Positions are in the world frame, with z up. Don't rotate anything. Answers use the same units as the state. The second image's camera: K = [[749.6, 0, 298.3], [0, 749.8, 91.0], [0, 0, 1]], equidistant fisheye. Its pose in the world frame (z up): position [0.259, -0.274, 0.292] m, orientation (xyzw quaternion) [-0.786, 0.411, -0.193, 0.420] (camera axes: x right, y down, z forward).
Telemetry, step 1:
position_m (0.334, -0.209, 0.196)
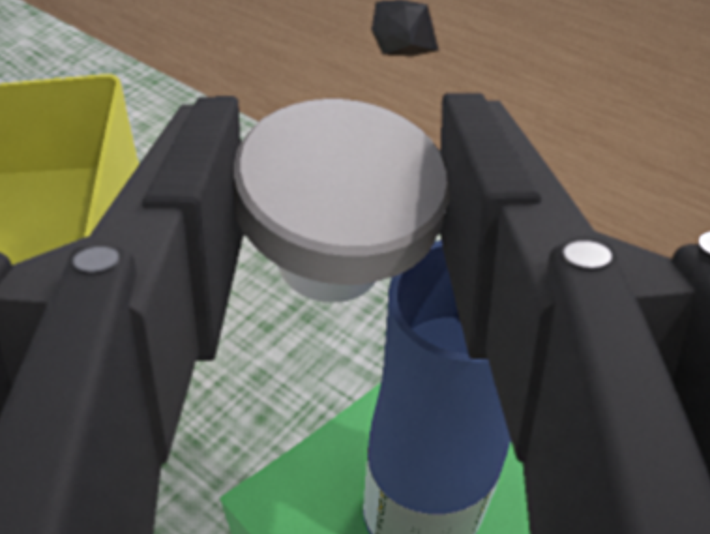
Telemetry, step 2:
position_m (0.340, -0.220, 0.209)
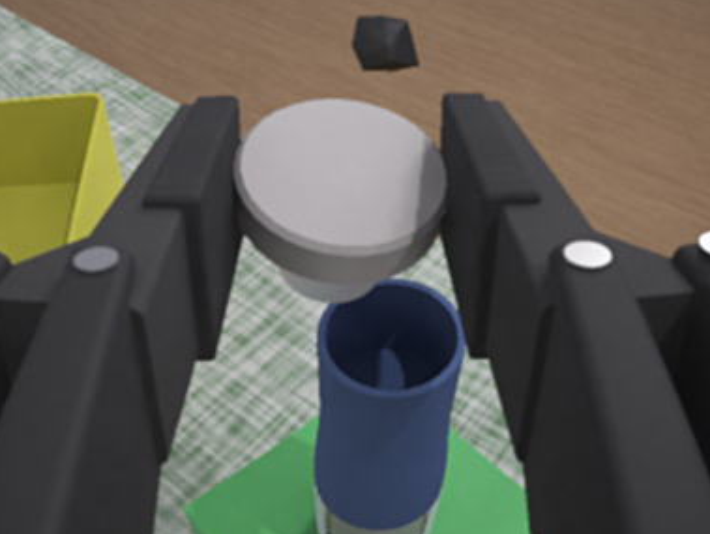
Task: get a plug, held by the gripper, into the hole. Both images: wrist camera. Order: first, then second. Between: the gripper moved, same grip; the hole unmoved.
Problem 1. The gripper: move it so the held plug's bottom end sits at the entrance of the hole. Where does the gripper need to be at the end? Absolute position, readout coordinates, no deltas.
(0.342, -0.232, 0.193)
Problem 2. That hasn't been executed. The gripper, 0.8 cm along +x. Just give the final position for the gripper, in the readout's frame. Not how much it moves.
(0.348, -0.220, 0.209)
